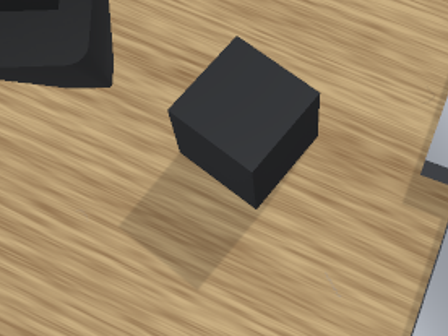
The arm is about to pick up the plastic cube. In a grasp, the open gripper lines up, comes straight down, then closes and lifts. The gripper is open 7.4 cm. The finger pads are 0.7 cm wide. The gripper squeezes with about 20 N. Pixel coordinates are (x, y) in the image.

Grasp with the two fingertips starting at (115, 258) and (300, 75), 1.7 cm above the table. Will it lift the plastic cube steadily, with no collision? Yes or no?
Yes
